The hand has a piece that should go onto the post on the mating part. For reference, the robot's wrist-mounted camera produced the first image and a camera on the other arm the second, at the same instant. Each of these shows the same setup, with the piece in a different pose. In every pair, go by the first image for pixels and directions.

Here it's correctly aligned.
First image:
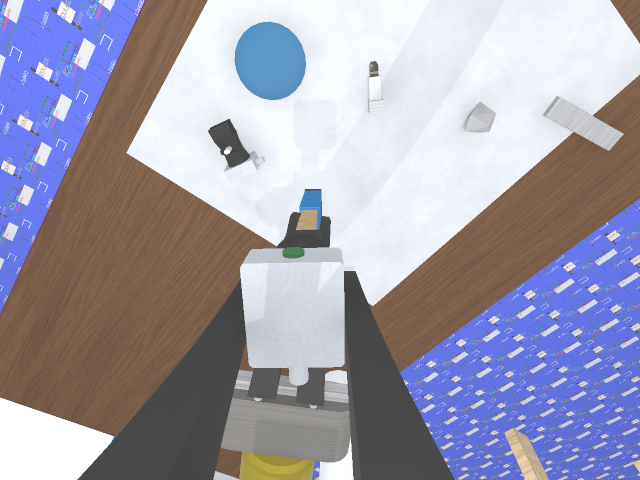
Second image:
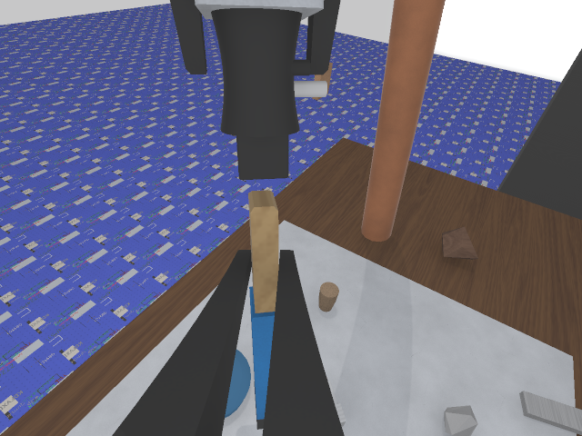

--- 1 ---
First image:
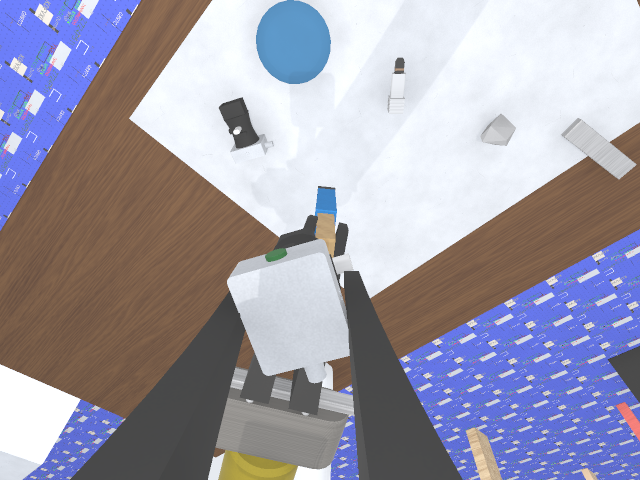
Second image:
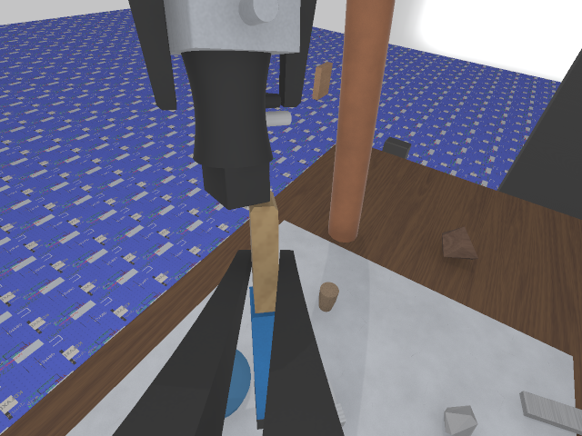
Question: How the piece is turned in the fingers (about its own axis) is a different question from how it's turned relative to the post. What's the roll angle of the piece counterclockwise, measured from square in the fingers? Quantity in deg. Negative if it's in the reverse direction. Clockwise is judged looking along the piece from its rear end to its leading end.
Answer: 15.4
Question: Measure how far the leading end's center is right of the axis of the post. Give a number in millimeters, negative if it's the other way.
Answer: -9.3
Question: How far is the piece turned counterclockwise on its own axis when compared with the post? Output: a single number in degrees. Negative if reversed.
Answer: 22.5
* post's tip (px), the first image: (323, 257)

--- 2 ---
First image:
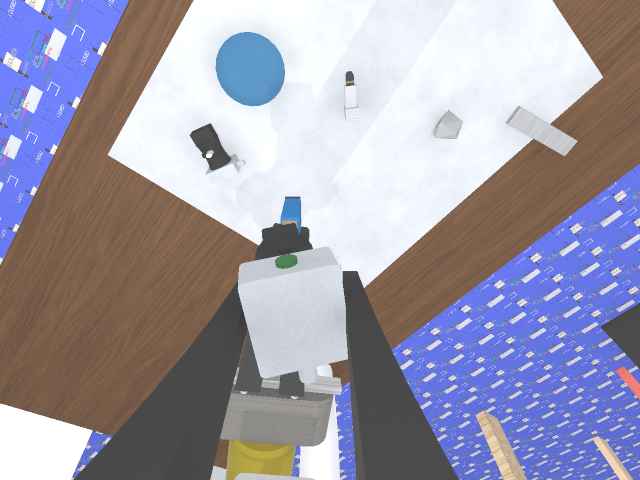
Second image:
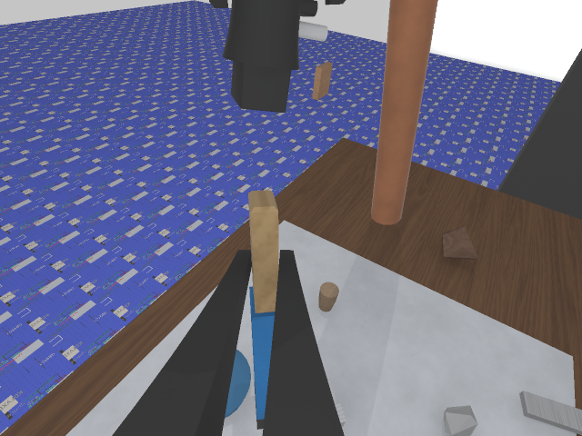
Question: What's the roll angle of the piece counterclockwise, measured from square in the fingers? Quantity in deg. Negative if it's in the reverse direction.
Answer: 6.5
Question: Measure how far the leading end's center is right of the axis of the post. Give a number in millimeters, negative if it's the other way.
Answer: -2.6
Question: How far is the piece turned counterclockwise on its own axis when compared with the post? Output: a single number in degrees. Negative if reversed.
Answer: 7.7
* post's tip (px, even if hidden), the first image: (287, 257)

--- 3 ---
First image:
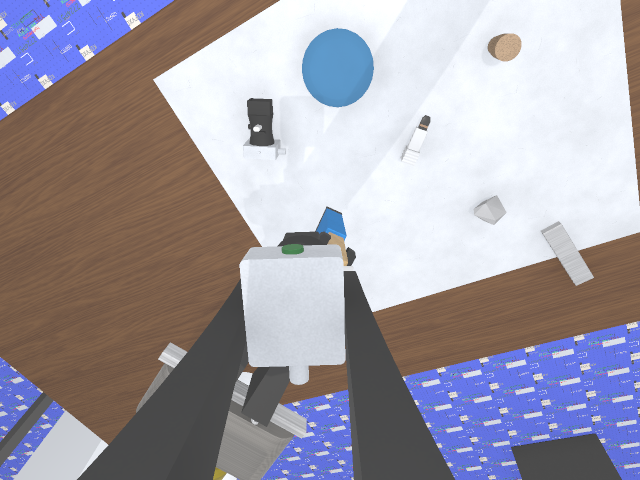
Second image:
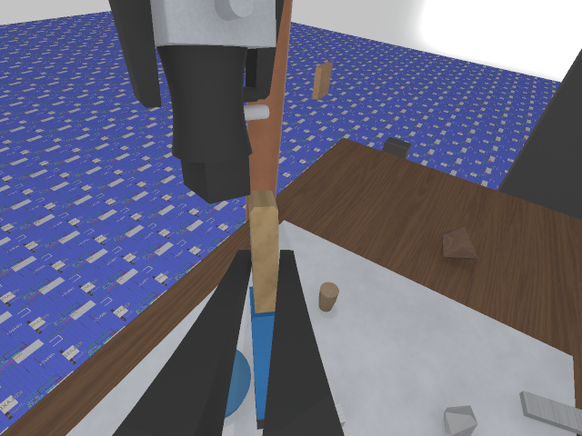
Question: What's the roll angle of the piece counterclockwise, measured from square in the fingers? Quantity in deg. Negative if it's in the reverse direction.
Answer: 0.7
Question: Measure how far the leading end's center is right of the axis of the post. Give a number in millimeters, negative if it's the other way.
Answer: -13.6
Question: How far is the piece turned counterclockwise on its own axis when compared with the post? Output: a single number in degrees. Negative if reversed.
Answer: 26.4
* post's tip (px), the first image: (331, 275)

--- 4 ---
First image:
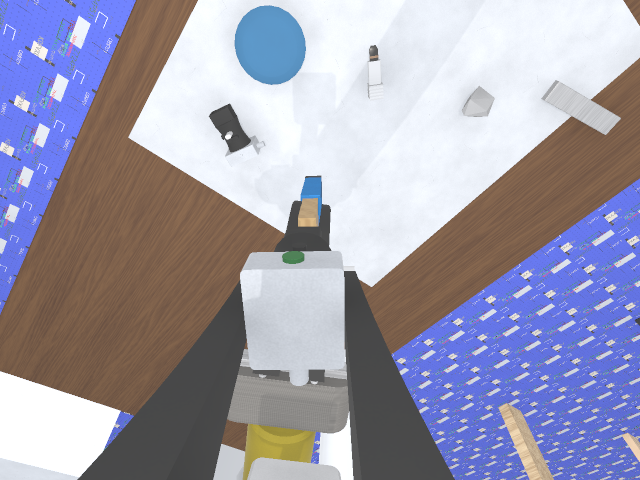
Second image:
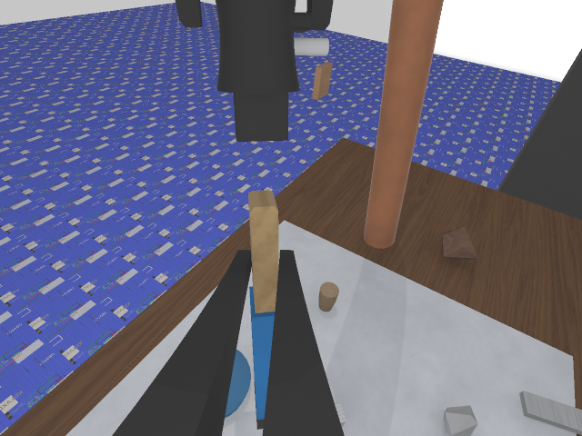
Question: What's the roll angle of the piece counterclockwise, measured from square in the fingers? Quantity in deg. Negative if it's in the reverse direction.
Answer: 0.0
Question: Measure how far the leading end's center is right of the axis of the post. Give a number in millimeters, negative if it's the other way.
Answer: -0.2
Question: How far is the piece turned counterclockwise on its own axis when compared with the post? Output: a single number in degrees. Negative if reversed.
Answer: 0.0
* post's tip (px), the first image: (307, 235)
